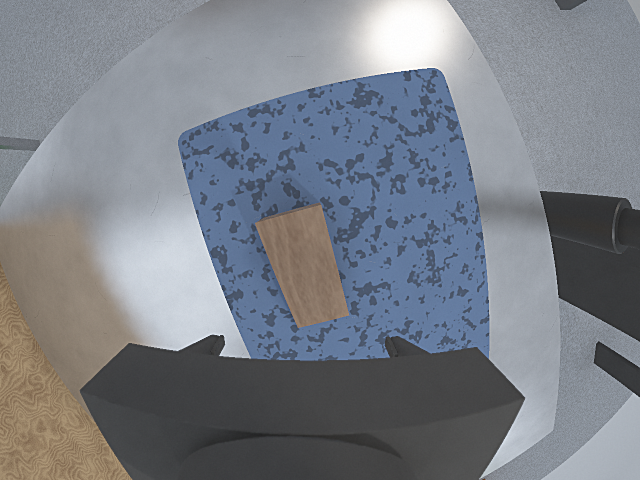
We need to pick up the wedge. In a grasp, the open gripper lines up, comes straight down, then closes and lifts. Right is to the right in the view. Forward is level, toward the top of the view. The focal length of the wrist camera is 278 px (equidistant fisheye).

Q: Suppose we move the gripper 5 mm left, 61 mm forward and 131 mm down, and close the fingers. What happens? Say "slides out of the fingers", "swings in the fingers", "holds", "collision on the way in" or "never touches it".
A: slides out of the fingers
